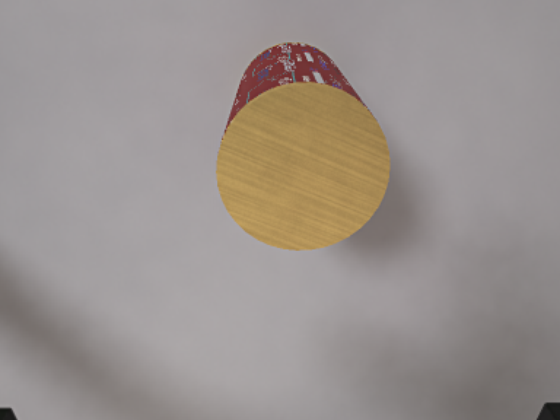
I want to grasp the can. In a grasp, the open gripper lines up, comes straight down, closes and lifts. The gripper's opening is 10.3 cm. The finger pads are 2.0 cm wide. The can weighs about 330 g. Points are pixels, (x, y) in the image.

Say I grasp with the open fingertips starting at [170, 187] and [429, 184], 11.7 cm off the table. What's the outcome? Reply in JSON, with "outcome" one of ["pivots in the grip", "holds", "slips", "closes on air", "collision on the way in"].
{"outcome": "holds"}
